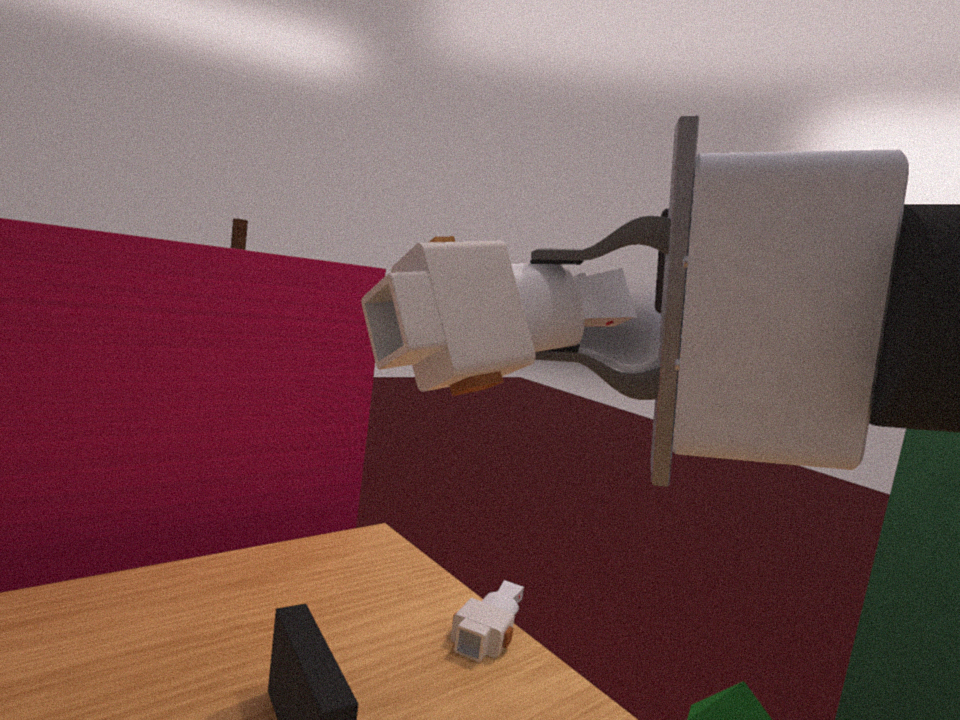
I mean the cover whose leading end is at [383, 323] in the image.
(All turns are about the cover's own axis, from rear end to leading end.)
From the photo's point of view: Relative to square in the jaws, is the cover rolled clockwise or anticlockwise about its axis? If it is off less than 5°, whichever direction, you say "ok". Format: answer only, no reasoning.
anticlockwise
